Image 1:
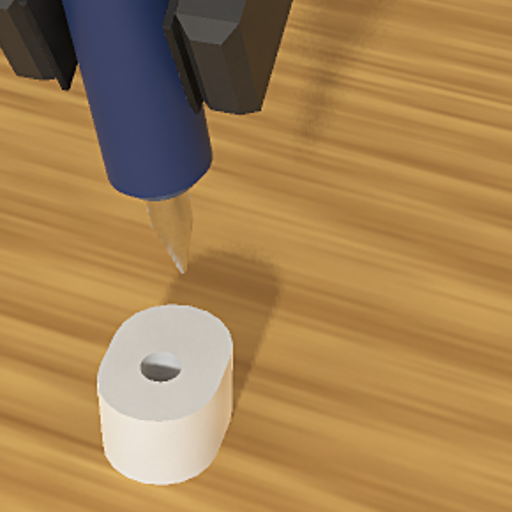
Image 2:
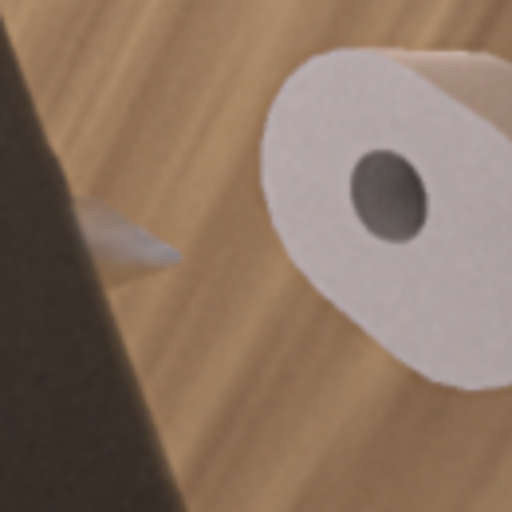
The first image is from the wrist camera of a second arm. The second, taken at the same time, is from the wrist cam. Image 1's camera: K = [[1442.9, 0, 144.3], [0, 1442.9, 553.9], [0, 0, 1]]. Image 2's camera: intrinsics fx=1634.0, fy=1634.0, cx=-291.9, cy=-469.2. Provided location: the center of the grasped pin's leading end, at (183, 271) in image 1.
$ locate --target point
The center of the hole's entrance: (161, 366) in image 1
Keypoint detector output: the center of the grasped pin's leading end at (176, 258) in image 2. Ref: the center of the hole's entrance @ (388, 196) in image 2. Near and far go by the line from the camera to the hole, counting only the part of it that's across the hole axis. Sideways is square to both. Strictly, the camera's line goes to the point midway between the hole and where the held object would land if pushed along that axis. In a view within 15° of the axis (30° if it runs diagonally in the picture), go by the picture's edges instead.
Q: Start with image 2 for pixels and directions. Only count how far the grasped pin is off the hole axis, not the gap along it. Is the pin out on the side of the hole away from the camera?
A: Yes
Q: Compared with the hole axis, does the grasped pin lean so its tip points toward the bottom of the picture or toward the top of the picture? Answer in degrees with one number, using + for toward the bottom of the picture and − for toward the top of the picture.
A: +7
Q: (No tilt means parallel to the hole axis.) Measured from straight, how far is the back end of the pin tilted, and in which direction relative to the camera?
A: 5°, toward the camera
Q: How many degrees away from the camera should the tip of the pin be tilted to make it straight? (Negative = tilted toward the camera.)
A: -5°
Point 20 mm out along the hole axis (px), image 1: (155, 249)
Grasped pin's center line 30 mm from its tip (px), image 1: (135, 53)
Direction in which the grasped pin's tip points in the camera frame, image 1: [0.19, 0.63, 0.75]
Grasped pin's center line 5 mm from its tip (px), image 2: (120, 250)
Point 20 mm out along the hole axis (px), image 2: (167, 207)
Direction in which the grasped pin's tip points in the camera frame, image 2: [0.79, 0.32, 0.52]
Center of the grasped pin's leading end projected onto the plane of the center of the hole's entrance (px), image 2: (367, 244)
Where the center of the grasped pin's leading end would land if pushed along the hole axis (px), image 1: (186, 372)
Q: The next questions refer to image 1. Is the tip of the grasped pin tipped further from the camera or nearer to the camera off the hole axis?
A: Nearer
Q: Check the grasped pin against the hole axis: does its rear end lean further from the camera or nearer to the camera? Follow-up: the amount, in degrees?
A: Further, 2°
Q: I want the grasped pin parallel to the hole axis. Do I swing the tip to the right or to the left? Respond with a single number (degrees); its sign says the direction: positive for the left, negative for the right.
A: +9
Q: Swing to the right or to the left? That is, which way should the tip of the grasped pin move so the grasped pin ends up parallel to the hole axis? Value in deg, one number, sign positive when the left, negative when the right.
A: +9
